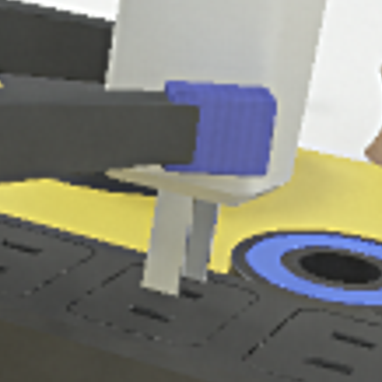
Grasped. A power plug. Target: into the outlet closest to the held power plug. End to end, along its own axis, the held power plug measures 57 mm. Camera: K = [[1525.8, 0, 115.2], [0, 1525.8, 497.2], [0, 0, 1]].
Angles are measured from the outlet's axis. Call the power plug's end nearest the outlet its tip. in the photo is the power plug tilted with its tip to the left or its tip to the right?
left
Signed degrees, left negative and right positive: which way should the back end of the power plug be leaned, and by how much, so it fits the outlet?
-3°
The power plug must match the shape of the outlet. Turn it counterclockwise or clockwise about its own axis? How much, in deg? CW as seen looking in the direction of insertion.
Clockwise, 2 degrees
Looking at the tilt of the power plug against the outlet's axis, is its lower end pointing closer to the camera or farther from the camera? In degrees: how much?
Closer, 6 degrees
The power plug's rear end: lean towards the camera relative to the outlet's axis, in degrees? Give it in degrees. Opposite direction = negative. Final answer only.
-6
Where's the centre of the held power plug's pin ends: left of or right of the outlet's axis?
Right
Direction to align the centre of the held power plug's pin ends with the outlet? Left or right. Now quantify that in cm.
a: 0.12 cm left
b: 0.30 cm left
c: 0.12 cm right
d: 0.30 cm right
a
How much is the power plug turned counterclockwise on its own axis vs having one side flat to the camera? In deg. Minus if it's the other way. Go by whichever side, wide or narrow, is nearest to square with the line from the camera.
-20
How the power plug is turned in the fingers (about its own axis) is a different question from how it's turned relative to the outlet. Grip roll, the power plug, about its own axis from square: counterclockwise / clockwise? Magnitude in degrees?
Clockwise, 32 degrees
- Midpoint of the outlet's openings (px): (165, 302)
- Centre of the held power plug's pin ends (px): (174, 285)
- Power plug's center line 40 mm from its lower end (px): (216, 47)
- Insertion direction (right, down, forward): [-0.10, 0.87, 0.49]
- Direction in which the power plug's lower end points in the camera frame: [-0.15, 0.91, 0.39]
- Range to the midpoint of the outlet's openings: 26.9 cm
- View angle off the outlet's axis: 68 degrees
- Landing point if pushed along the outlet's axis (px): (171, 309)
